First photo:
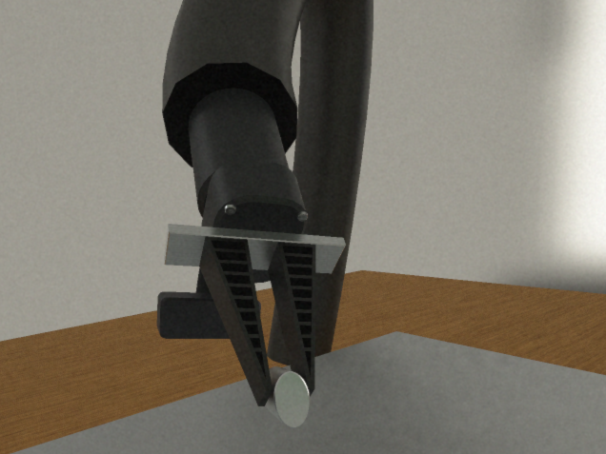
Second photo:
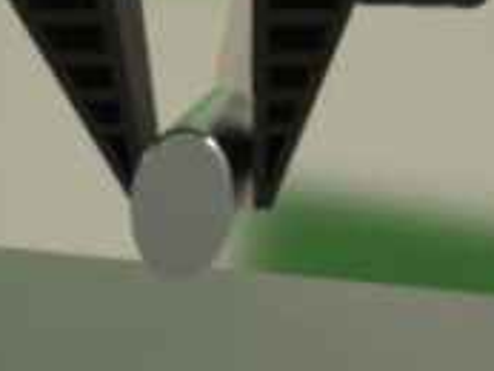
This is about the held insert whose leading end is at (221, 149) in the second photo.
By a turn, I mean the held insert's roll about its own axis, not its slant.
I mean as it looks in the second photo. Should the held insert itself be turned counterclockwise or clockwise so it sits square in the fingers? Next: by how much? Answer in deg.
counterclockwise, 7.6°
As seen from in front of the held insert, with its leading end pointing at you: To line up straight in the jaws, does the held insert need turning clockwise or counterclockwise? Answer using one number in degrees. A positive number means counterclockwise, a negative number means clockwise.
-7.6
